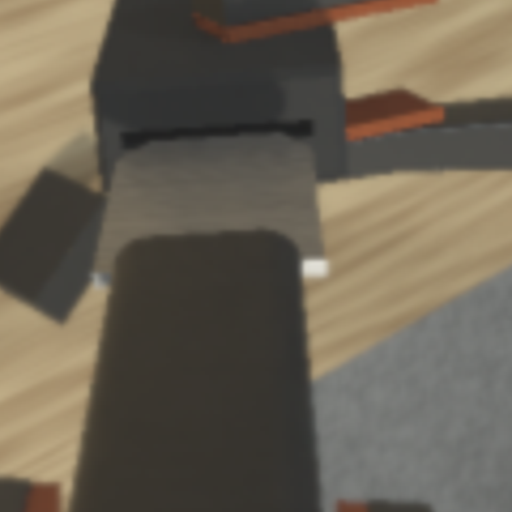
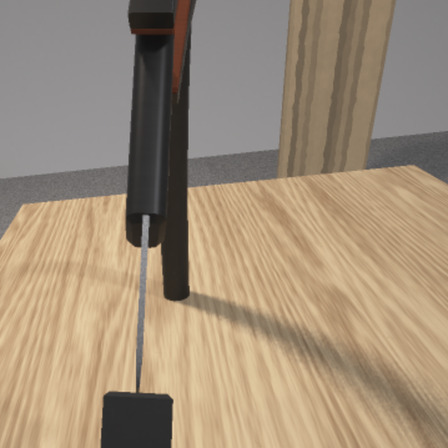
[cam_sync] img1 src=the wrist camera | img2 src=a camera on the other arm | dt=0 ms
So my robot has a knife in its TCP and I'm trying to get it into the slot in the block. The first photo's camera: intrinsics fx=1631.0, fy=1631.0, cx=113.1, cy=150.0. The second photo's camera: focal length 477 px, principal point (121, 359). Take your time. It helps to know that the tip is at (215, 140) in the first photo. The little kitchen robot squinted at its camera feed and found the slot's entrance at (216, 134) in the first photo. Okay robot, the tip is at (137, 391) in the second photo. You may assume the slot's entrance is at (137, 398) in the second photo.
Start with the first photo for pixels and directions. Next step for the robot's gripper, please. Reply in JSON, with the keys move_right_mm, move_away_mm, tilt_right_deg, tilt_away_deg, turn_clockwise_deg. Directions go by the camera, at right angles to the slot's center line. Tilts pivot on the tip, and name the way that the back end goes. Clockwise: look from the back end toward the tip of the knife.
{"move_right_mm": 0.2, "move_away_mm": -0.1, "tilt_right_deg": 0, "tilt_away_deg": 0, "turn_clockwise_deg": 0}

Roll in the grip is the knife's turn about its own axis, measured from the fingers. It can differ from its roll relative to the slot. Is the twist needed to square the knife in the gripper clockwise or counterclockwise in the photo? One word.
clockwise

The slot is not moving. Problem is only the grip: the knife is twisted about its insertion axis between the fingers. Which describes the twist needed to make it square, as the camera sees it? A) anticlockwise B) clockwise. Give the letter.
B
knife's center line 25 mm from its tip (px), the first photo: (211, 205)
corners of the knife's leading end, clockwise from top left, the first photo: (151, 141), (279, 132), (279, 138), (151, 147)
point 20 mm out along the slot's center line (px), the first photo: (214, 185)
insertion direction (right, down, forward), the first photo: [0.07, -0.34, 0.94]
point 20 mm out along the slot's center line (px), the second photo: (140, 328)
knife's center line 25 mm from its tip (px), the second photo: (141, 304)
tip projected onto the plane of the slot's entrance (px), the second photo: (137, 398)
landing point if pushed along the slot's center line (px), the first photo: (215, 135)
